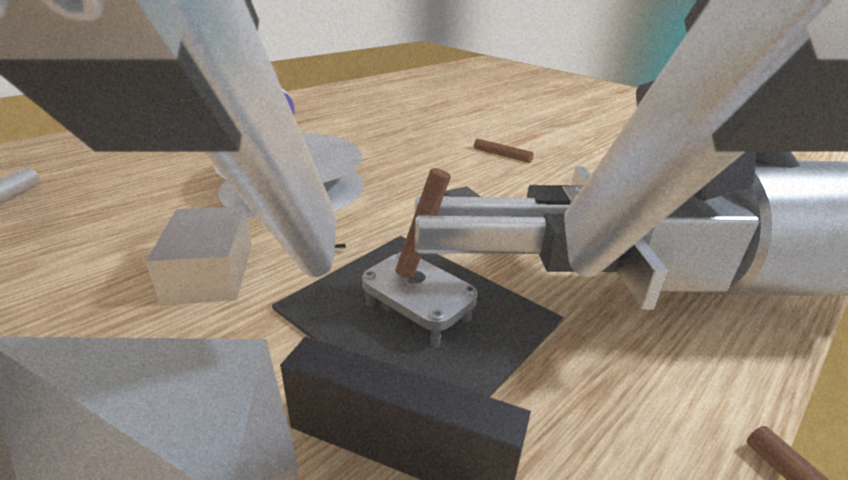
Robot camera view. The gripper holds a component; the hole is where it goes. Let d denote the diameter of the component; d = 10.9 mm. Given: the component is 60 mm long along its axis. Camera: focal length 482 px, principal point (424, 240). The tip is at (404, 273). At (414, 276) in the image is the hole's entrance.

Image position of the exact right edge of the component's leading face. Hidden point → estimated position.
(412, 275)
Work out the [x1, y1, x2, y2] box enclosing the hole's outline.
[403, 270, 425, 283]
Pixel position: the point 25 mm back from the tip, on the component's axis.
(418, 233)
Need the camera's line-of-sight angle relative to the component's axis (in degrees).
62 degrees
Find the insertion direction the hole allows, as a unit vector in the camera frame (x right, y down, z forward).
[-0.04, 0.85, 0.52]
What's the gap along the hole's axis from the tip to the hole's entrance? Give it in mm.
1.6 mm
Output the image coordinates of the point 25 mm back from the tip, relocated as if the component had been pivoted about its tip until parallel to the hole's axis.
(405, 233)
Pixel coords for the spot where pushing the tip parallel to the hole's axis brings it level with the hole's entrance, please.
(404, 276)
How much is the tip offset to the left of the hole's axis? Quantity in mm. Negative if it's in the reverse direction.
5.6
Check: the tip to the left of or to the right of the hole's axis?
Left
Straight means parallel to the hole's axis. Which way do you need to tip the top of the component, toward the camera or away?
toward
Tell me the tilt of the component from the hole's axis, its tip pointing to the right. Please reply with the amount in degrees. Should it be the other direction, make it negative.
-17
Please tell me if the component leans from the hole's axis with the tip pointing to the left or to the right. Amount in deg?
Left, 17 degrees
